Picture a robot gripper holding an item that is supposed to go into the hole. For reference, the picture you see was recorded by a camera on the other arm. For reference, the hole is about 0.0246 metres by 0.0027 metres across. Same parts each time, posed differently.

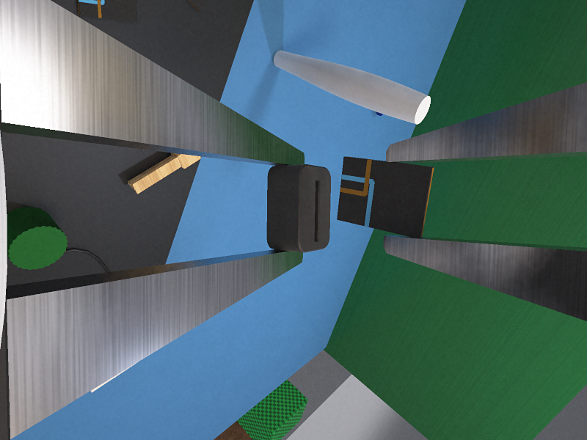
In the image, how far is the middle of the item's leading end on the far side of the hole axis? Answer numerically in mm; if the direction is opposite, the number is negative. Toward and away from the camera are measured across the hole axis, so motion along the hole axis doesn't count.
-5
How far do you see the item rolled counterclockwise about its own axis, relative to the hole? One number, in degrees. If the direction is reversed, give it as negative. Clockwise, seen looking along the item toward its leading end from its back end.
+7
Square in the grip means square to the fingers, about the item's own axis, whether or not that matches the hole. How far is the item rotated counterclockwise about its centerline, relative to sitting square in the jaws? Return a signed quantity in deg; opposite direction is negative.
+7
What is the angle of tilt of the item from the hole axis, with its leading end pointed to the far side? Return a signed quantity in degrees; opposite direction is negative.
0
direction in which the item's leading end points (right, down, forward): [-0.81, -0.21, 0.56]

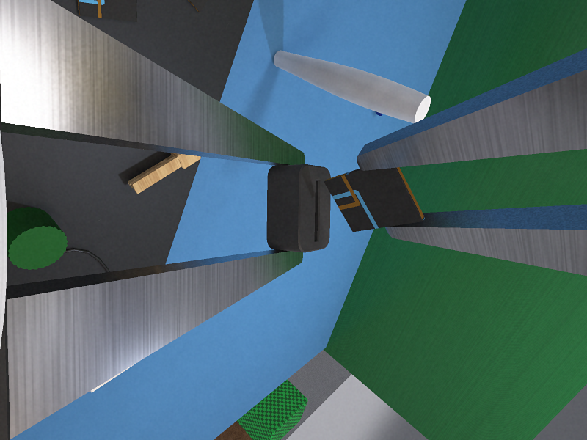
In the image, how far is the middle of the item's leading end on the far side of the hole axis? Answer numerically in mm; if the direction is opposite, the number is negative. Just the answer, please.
+2
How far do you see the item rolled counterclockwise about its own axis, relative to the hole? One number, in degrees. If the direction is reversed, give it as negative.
+31
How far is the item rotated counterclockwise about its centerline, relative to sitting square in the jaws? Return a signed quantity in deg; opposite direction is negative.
-9
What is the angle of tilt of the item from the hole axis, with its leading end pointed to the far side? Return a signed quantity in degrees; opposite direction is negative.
+16
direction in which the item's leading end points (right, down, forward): [-0.62, 0.14, 0.77]

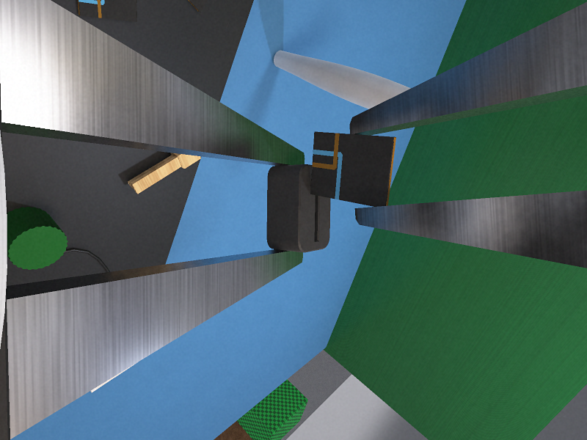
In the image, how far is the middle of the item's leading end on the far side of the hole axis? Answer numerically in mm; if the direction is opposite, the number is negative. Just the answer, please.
-6
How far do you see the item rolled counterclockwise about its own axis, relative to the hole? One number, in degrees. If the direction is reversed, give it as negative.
+8
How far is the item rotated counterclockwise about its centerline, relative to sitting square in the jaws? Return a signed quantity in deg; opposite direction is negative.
+8
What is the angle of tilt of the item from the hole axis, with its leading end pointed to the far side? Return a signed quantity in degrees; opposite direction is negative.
+3
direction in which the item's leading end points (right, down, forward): [-0.78, -0.20, 0.60]

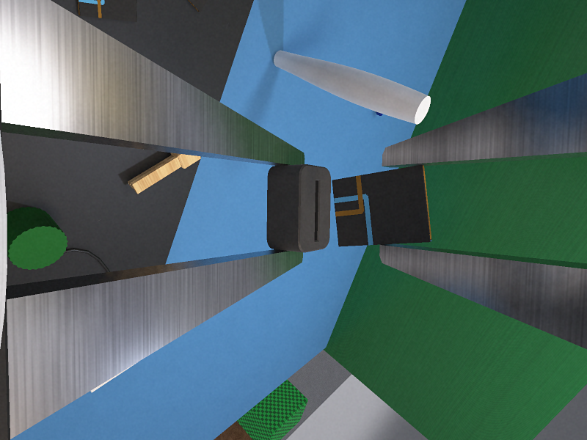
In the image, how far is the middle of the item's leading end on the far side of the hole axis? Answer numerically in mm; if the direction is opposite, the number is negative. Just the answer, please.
-11
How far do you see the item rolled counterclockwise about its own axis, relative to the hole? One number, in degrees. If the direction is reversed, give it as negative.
+1
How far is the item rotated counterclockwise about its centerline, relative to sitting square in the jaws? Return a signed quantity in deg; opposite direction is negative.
+1
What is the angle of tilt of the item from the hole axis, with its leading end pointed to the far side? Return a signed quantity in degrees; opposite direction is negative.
0
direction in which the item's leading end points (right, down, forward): [-0.81, 0.09, 0.58]

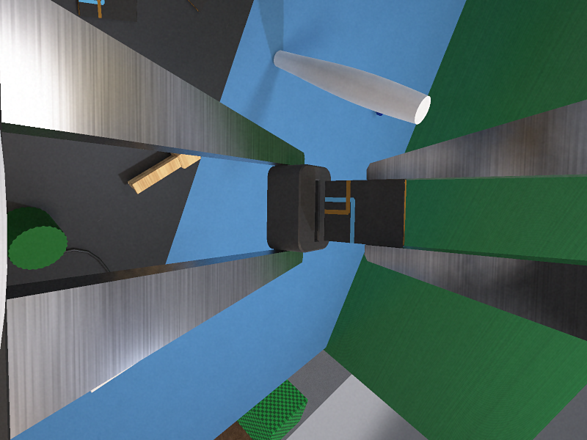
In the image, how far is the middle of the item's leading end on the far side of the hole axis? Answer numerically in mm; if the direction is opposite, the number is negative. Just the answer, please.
0
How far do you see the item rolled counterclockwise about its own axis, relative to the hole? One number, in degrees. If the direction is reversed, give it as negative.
0
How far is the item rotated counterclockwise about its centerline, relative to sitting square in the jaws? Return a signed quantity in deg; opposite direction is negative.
0
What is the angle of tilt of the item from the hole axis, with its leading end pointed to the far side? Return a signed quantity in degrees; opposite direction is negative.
0
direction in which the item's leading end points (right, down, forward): [-0.82, -0.04, 0.57]

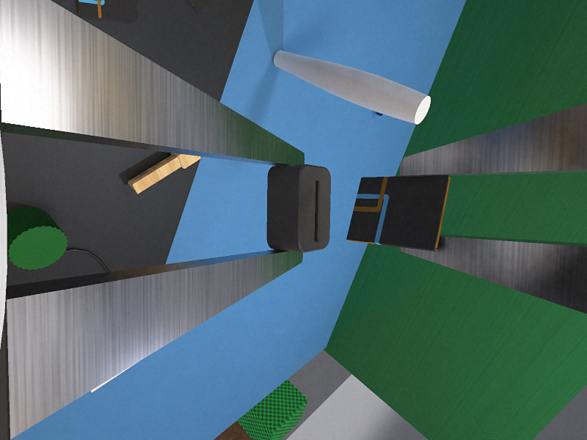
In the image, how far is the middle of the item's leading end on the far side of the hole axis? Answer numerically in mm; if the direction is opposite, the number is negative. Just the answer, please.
-5
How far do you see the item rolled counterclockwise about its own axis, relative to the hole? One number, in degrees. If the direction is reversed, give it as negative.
-20
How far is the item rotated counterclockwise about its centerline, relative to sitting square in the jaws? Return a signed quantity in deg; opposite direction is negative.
-20
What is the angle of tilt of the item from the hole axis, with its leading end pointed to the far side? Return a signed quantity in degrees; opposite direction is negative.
+9
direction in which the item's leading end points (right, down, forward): [-0.72, -0.06, 0.69]

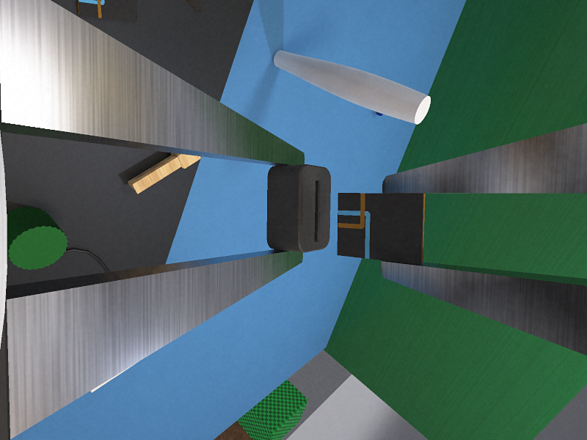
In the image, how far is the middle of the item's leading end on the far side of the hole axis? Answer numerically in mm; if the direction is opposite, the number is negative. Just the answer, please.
-2
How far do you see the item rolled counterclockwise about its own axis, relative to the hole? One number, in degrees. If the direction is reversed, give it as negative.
+1
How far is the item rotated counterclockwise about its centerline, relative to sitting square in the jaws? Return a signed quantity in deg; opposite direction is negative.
0
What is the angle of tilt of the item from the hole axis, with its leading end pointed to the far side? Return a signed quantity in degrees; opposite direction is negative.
0
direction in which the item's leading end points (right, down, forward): [-0.82, -0.04, 0.57]

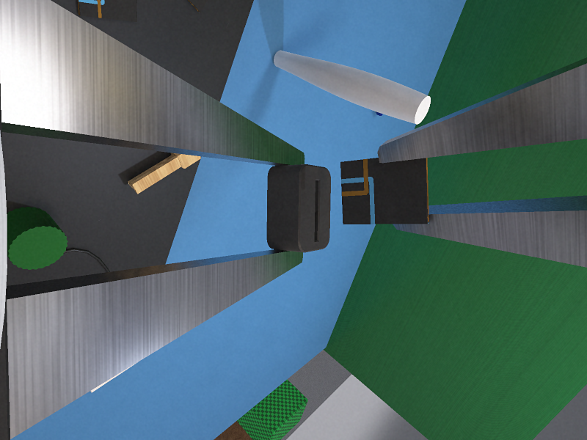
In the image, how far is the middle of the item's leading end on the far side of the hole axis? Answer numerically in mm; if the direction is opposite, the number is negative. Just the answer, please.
-1
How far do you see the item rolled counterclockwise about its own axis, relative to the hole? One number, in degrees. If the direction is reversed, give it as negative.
+2
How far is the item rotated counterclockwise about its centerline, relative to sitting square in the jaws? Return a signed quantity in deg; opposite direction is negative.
-22
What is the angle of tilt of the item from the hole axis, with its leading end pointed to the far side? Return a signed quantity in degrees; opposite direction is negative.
+1
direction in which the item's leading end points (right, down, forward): [-0.81, 0.01, 0.58]
